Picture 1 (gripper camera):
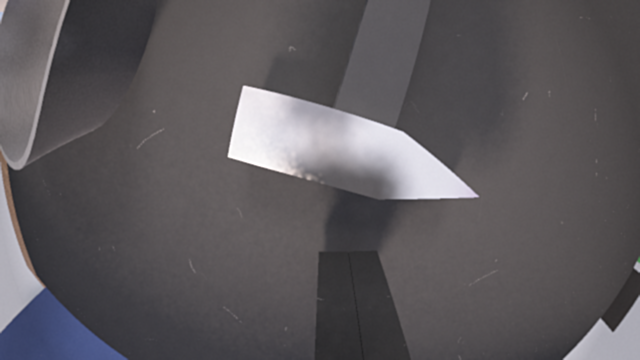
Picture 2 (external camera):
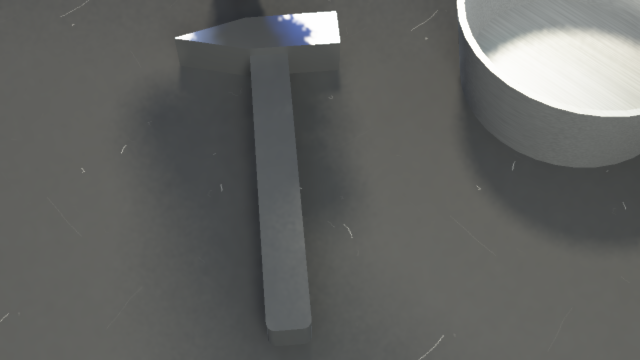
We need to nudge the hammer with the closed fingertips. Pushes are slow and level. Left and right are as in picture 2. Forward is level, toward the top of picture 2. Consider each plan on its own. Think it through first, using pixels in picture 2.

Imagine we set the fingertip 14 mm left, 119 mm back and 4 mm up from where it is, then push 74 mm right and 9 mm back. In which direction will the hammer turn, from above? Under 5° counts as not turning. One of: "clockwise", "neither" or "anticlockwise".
Center of mass: (274, 59)
Path: (195, 148) to (343, 163)
Looking along the push, its line passes 65 mm right of the center of mass.
Pushing on the right turns it counterclockwise.
Answer: anticlockwise

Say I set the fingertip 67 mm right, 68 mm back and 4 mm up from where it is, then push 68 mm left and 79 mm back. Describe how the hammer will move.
Center of mass: (274, 59)
Path: (357, 68) to (219, 195)
Looking along the push, its line passes 40 mm left of the center of mass.
Pushing on the left turns it clockwise.
Answer: It slides, and turns clockwise by about 30° (seen from above).

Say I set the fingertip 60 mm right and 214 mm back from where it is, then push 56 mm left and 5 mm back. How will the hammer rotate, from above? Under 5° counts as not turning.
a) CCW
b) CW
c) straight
Center of mass: (274, 59)
Path: (348, 327) to (222, 337)
Looking along the push, its line passes 159 mm left of the center of mass.
Pushing on the left turns it clockwise.
Answer: b

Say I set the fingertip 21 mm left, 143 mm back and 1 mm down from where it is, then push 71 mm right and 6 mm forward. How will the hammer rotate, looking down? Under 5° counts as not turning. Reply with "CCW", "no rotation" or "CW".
Center of mass: (274, 59)
Path: (179, 192) to (324, 181)
Looking along the push, its line passes 80 mm right of the center of mass.
Pushing on the right turns it counterclockwise.
Answer: CCW
